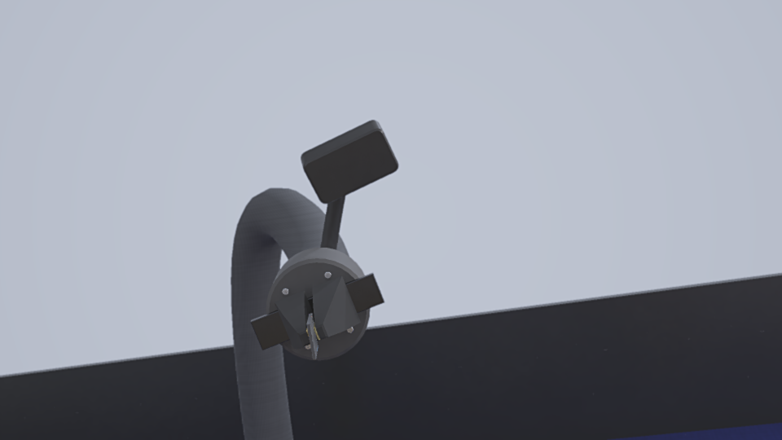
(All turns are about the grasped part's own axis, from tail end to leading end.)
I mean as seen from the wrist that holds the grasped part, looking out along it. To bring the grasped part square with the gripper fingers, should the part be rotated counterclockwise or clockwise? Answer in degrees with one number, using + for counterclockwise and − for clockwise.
-12

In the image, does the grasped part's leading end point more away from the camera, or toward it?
Toward

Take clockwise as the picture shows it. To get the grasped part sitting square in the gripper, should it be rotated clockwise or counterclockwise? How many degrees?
12° counterclockwise
